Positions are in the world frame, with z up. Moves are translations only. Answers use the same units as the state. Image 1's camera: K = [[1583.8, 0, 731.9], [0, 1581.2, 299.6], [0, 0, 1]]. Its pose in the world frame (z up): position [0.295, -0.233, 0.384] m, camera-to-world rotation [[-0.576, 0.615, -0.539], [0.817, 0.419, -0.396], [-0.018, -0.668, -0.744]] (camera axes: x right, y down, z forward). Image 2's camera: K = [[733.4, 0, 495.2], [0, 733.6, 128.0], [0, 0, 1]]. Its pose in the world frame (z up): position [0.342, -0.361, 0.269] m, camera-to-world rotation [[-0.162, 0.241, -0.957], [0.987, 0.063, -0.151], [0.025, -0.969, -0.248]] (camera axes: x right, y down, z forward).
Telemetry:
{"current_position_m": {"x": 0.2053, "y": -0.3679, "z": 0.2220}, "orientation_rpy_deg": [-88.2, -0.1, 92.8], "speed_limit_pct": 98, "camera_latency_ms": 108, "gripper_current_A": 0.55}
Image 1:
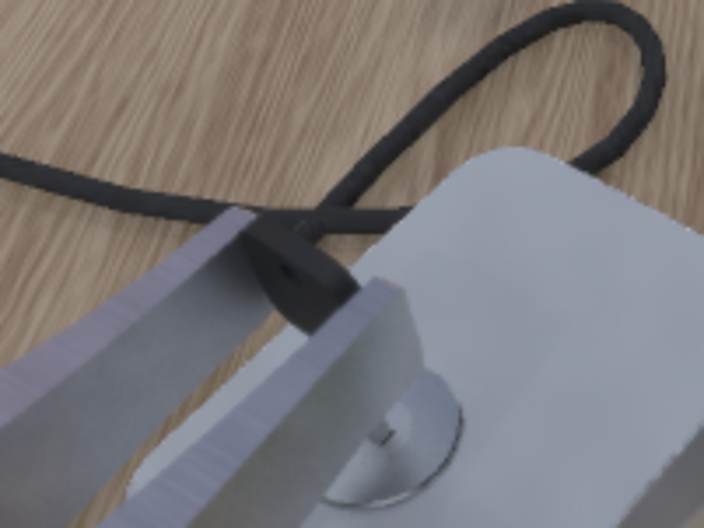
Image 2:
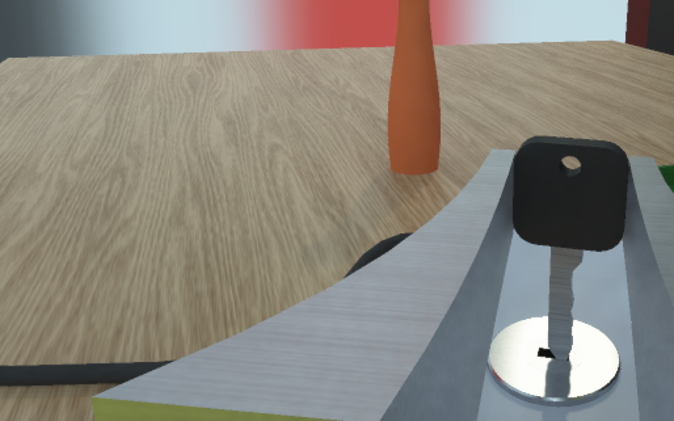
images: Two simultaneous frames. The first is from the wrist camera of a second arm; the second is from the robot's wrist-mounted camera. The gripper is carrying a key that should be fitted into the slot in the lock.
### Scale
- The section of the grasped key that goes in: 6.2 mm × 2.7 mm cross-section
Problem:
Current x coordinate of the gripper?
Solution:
0.2053 m
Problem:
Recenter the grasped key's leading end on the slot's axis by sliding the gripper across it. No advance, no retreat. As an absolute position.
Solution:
{"x": 0.2047, "y": -0.3698, "z": 0.2221}
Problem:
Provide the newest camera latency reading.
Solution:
108 ms
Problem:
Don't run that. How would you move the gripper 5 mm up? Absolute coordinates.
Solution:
{"x": 0.2053, "y": -0.3679, "z": 0.2270}
